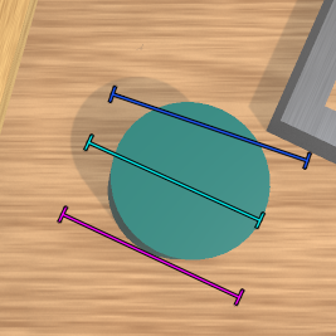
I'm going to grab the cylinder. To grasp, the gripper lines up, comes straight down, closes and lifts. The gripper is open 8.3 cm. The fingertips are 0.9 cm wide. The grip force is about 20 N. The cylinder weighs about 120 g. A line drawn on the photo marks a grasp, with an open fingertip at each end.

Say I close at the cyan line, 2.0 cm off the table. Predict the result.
It's held firmly, and lifts cleanly.
